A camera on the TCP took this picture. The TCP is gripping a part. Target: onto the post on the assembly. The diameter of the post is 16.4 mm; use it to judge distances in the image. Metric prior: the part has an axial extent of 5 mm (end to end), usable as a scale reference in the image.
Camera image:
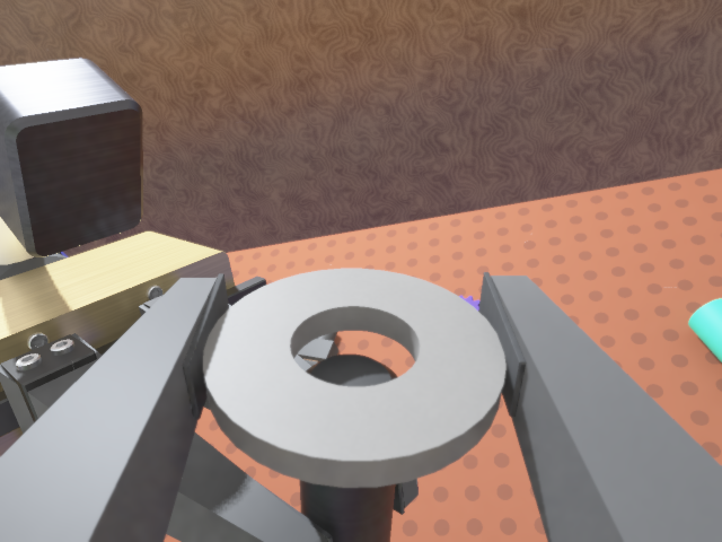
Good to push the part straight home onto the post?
Yes. It's lined up and straight, so push it straight on.
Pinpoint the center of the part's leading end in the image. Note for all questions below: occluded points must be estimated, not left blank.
(354, 368)
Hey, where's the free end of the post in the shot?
(350, 379)
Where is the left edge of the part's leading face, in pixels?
(211, 364)
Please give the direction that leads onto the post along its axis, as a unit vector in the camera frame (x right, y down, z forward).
[-0.03, 0.86, 0.51]
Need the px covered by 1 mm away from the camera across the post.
4.5
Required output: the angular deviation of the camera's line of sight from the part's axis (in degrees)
50°
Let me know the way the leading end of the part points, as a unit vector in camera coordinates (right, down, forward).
[-0.03, 0.86, 0.51]
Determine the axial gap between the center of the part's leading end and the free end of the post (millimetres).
1.8 mm
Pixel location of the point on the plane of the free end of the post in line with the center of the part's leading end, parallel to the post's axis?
(354, 377)
